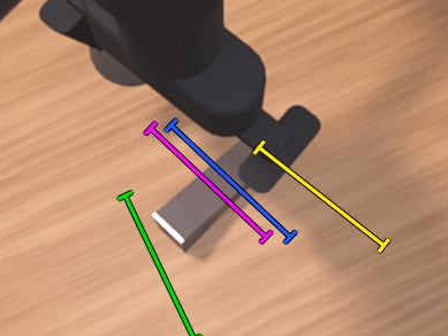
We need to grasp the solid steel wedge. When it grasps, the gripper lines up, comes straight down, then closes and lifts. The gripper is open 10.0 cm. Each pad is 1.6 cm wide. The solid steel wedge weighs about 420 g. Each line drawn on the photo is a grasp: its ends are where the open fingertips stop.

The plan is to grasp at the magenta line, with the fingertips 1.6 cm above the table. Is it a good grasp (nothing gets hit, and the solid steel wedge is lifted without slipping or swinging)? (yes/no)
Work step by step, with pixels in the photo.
Open fingertips: [150, 128] and [266, 237]
Way in: clear.
The fingers overlap it by 1.4 cm from their tips.
Width at the pads: 2.3 cm
Once gripped, the pads press on it head-on.
Weight: about 420 g
Center of mass: [208, 197], 0.6 cm horizontally from the middle of where it's gripped
The pads can hold that.
Answer: yes
